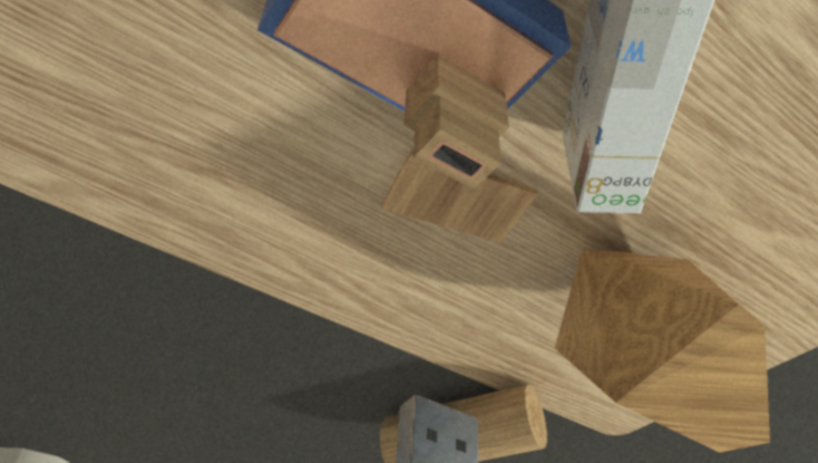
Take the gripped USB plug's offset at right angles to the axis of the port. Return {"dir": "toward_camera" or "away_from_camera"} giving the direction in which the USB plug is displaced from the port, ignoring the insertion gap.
{"dir": "toward_camera"}
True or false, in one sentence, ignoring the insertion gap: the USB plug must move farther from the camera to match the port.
True, it must move farther from the camera.
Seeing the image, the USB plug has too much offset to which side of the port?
The left
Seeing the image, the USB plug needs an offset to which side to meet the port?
The right
